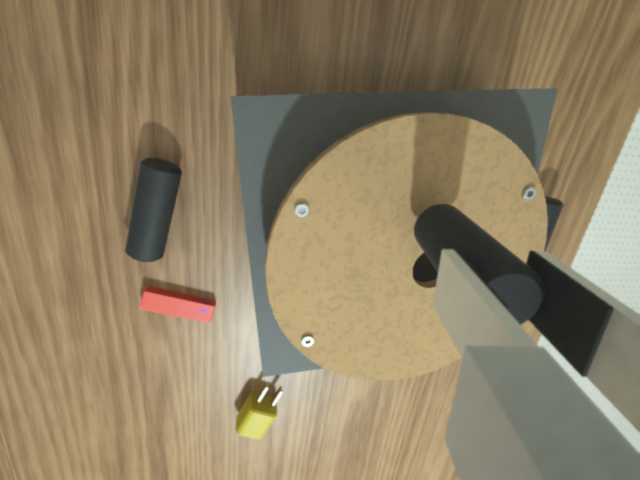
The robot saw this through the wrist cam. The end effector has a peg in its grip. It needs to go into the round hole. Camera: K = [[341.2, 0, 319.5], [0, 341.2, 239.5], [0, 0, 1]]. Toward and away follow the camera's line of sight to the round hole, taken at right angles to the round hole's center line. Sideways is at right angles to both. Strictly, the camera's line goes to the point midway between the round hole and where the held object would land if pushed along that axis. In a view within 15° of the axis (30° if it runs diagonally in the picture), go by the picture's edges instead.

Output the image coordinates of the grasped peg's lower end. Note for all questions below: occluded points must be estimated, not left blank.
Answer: (437, 226)
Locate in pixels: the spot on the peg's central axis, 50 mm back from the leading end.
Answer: (491, 284)
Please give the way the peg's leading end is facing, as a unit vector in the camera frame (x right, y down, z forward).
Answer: [0.00, -0.38, 0.92]
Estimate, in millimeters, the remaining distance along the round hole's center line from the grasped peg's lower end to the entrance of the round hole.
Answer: 8.1 mm
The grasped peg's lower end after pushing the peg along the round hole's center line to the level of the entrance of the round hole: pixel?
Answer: (429, 220)
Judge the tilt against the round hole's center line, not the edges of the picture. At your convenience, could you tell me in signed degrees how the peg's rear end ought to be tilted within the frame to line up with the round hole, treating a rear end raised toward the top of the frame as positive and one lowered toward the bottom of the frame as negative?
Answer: +6°
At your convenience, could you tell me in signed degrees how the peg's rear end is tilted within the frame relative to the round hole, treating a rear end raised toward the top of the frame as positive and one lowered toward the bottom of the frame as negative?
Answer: -6°
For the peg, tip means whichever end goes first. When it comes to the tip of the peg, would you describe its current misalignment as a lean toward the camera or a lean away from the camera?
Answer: Away
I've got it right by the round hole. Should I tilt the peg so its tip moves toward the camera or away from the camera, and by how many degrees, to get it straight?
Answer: Tip toward the camera, 8°
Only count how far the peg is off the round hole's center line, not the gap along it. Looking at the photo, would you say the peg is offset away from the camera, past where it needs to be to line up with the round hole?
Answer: No
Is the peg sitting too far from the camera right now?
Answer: No
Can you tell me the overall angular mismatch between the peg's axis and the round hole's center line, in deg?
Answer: 10°
